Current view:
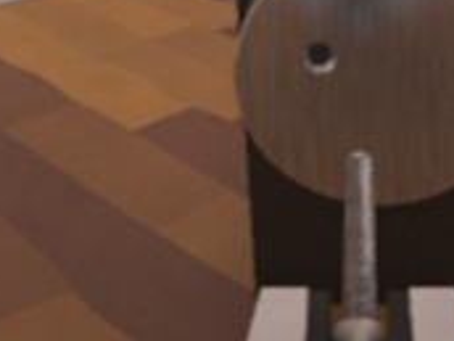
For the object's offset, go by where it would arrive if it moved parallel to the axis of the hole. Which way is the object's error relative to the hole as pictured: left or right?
Right

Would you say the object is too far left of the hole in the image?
No

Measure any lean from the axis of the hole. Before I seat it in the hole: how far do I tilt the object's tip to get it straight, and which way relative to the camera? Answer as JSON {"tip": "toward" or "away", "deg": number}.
{"tip": "away", "deg": 13}

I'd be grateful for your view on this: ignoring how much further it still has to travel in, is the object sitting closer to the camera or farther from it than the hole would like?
farther

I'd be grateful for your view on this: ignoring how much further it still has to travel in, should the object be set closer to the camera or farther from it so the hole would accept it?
closer

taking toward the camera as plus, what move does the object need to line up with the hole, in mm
+4.5 mm
